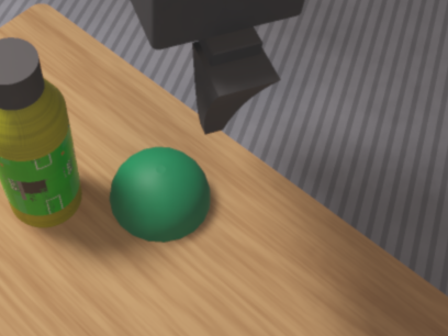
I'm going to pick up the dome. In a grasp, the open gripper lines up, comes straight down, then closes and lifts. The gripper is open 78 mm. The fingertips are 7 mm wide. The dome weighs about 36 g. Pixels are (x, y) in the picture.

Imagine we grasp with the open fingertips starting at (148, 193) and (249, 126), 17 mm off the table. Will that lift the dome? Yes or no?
No
